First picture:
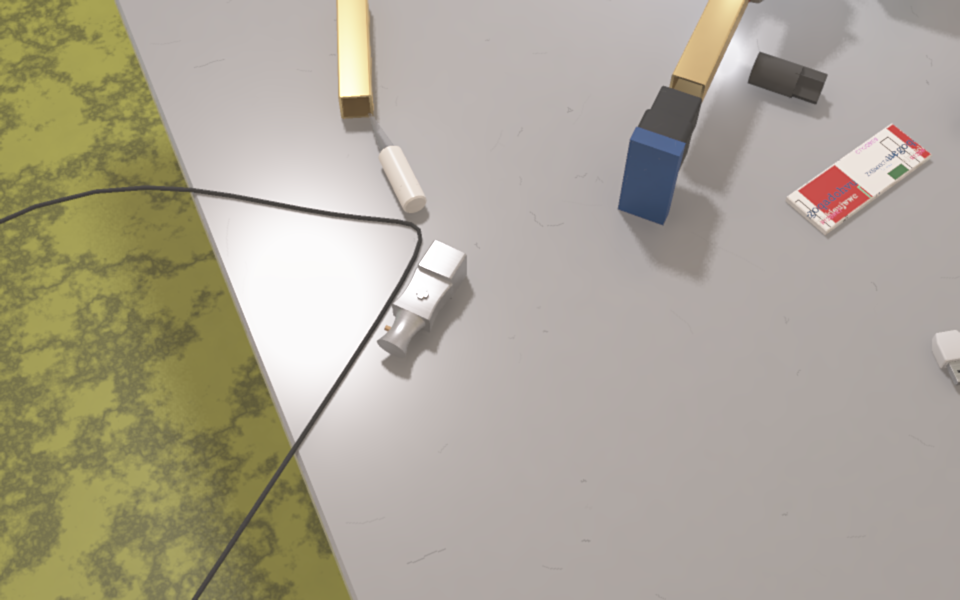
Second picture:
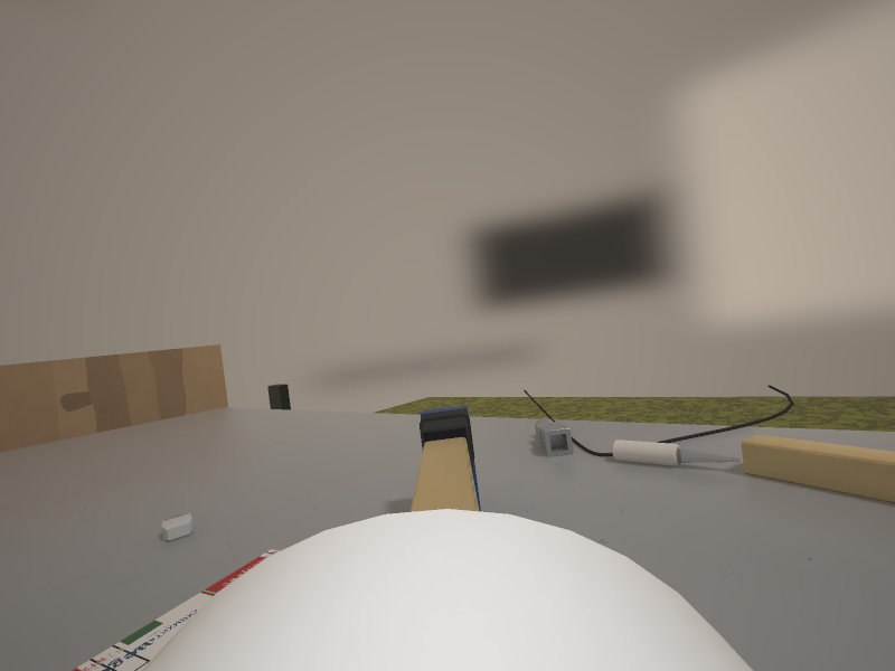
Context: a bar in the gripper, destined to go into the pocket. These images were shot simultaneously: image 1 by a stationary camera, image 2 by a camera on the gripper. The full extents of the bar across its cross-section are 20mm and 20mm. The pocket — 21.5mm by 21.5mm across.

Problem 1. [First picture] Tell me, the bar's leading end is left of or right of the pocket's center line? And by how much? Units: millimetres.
0 mm
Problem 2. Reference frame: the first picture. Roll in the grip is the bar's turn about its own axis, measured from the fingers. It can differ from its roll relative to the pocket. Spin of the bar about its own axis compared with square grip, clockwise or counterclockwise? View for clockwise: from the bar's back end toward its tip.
counterclockwise
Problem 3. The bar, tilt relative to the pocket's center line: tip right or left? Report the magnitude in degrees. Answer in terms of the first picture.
0°
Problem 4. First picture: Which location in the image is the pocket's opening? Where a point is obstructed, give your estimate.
(679,106)
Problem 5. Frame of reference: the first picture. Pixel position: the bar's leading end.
(685,91)
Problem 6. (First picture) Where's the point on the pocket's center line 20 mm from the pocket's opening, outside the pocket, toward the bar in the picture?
(690,82)
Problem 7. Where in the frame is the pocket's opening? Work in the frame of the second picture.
(446,451)
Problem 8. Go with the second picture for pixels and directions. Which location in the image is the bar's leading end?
(447,460)
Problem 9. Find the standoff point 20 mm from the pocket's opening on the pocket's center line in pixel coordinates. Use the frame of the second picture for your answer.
(446,463)
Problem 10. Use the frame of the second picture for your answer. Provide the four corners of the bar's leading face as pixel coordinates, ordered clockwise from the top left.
(423,442), (465,436), (471,478), (429,484)
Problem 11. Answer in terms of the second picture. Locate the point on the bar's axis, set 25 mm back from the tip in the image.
(447,477)
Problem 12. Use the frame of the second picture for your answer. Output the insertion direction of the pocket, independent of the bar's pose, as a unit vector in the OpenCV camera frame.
[0.00, 0.00, 1.00]
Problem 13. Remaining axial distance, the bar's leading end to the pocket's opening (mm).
13 mm
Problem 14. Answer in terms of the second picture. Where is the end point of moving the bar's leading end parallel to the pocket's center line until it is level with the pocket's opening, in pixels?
(447,452)
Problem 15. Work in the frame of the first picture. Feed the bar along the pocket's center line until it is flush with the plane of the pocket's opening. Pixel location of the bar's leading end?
(678,107)
